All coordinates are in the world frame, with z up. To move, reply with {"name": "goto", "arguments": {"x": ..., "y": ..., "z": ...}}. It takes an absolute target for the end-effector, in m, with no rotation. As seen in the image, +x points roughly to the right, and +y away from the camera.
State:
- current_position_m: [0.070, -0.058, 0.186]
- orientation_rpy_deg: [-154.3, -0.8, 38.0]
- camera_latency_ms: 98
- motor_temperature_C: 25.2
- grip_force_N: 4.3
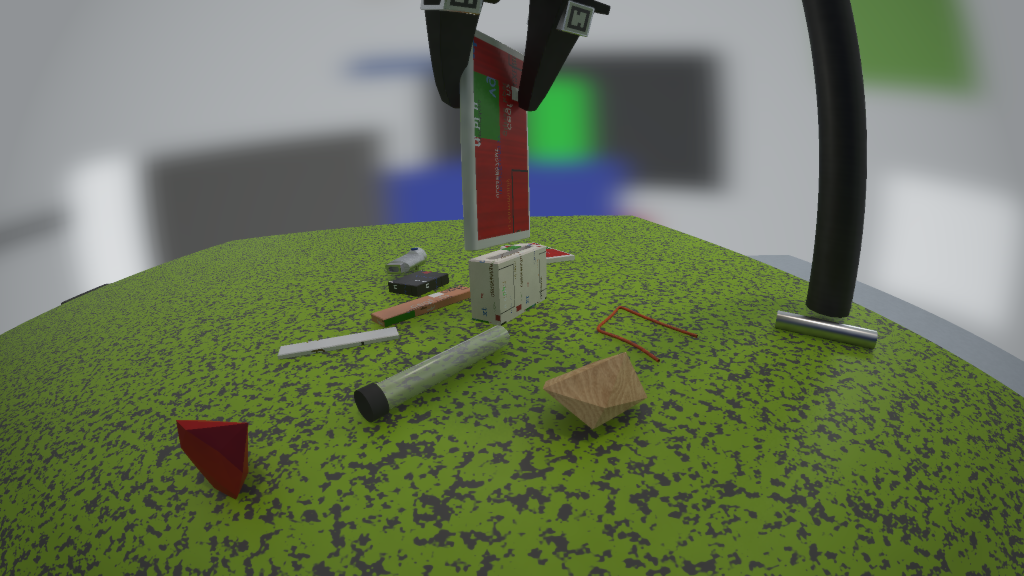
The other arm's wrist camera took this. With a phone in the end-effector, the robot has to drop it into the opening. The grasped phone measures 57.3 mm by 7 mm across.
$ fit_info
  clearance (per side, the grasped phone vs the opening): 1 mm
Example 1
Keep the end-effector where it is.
{"name": "goto", "arguments": {"x": 0.070, "y": -0.058, "z": 0.186}}
